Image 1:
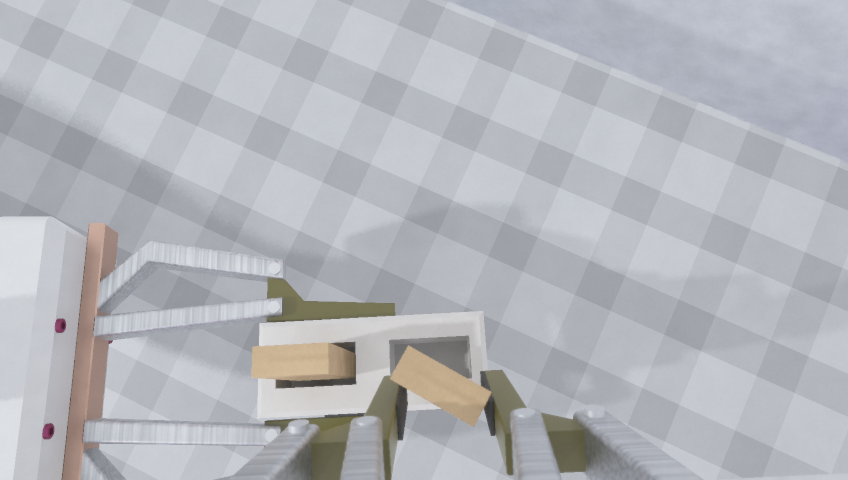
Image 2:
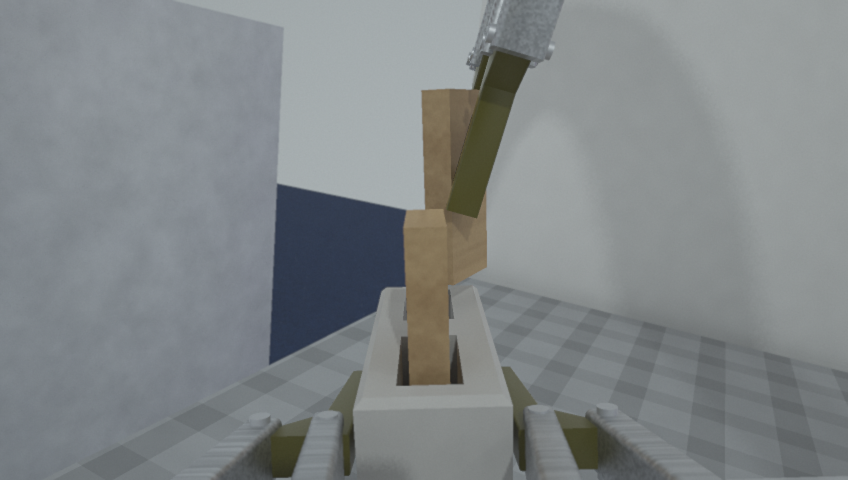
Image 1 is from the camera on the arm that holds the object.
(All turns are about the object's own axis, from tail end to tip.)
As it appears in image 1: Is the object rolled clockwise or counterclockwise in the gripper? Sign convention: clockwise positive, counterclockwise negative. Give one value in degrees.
32
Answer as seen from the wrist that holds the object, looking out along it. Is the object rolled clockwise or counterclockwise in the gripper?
Clockwise
